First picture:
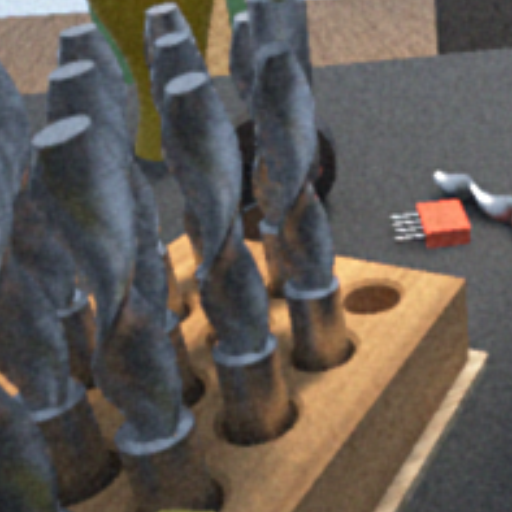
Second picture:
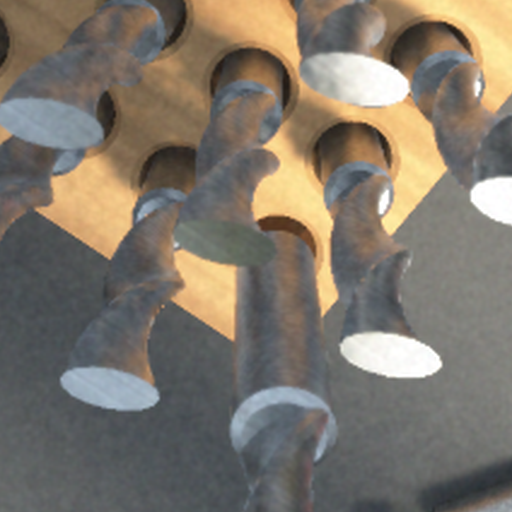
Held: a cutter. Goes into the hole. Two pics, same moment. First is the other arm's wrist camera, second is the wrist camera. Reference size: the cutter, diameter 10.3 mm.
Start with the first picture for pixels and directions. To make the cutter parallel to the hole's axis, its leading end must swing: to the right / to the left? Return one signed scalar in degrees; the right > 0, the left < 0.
3
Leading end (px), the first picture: [294, 179]
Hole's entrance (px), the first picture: [371, 295]
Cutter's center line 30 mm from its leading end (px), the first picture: [279, 28]
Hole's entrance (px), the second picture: [277, 253]
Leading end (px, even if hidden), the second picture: [275, 262]
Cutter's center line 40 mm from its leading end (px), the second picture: [285, 464]
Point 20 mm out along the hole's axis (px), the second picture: [275, 310]
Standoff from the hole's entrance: 30.2 mm
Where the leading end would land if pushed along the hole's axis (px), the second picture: [278, 184]
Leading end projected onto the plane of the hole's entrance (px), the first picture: [314, 304]
